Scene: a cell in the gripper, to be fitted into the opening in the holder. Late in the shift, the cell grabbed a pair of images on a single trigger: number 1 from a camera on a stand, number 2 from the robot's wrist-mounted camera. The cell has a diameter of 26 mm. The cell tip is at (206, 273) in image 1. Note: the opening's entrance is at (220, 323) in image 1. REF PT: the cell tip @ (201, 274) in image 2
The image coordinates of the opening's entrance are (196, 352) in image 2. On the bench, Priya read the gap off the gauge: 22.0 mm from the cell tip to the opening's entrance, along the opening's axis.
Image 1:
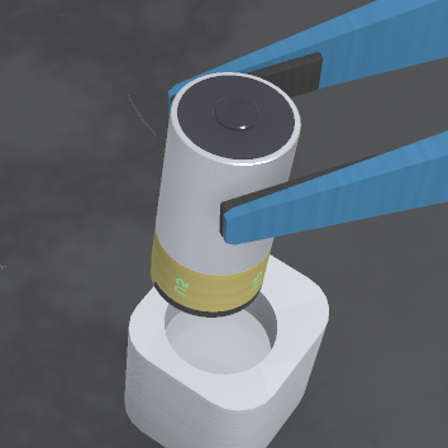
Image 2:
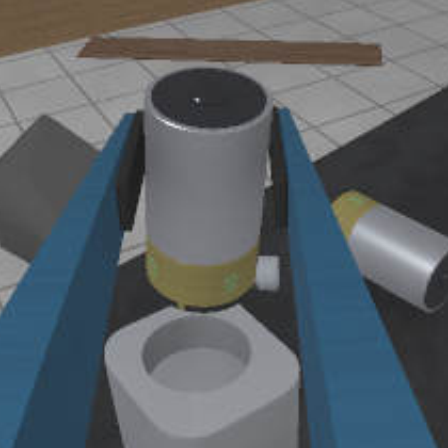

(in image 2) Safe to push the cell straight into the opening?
Not yet. Tilt the cell's upper end 5° left and 5° away from the camera, pivoting on its tip. Shift the cell 2.9 mm left and 4.6 mm towards the camera. Then guide it straight in.

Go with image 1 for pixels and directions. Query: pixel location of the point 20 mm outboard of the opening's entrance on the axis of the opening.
(228, 280)

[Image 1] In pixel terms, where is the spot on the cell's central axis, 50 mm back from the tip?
(236, 115)

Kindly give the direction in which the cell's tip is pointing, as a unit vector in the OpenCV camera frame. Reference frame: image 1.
[-0.06, 0.61, 0.79]

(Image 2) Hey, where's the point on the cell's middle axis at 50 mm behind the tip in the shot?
(209, 95)

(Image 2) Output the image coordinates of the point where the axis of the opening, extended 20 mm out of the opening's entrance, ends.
(190, 294)

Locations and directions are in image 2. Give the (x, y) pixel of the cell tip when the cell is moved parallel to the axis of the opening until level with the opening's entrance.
(206, 339)

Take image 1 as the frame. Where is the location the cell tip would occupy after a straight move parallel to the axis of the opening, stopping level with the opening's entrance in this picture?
(198, 320)

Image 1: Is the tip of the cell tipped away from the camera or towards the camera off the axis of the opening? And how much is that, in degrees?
Towards, 7°

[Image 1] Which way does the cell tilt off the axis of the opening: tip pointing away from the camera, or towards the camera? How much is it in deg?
Towards, 7°
